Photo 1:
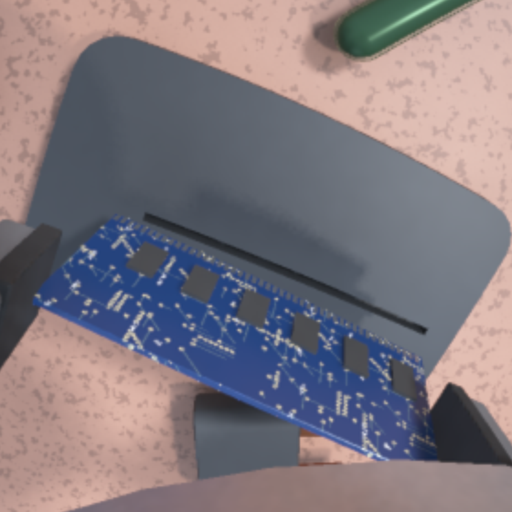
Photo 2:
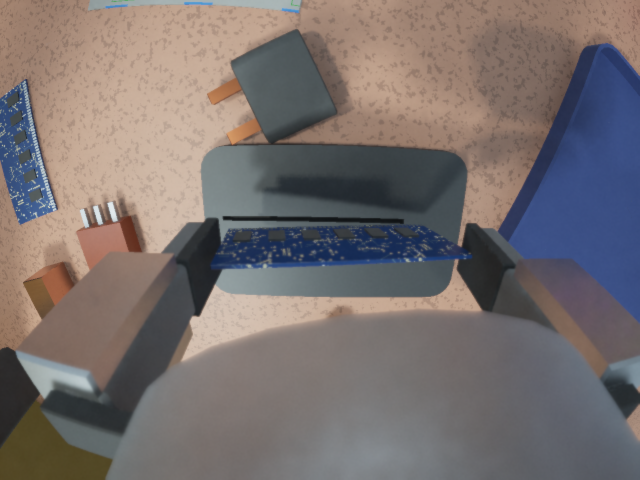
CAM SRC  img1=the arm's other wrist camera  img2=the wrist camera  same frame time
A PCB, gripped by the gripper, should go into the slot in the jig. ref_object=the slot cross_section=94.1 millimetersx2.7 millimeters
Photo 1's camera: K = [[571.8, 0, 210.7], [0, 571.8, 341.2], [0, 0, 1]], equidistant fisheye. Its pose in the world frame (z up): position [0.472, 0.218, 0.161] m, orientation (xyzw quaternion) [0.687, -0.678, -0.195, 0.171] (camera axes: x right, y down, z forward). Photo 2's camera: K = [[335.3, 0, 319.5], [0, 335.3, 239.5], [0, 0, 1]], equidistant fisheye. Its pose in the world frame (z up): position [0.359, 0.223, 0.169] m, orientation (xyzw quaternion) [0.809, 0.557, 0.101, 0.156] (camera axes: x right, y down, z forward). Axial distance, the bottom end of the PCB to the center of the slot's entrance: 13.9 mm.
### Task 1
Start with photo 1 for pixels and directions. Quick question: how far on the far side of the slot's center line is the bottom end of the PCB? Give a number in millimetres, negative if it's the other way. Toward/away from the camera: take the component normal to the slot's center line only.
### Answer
-4.2

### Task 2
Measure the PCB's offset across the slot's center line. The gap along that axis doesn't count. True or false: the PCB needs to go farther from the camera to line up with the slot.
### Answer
True

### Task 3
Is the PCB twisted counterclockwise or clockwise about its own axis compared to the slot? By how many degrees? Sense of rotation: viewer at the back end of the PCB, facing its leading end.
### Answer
0 degrees

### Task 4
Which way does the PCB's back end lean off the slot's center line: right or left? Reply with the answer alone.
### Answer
left

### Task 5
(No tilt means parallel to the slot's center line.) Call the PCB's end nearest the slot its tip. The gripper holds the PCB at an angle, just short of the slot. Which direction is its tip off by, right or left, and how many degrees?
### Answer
Right, 10 degrees
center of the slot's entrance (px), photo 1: (295, 276)
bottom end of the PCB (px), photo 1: (272, 287)
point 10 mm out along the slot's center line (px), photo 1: (299, 290)
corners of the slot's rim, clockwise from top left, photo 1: (149, 213), (425, 327), (421, 334), (146, 222)
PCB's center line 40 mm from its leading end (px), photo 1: (250, 372)
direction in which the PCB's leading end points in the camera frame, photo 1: [0.21, -0.52, 0.83]
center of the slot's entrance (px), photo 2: (312, 219)
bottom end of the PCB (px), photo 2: (329, 227)
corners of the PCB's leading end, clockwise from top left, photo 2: (233, 228), (416, 224), (416, 227), (233, 231)
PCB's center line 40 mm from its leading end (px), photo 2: (347, 254)
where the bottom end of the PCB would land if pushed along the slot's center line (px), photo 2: (328, 218)
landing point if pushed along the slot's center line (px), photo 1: (269, 267)
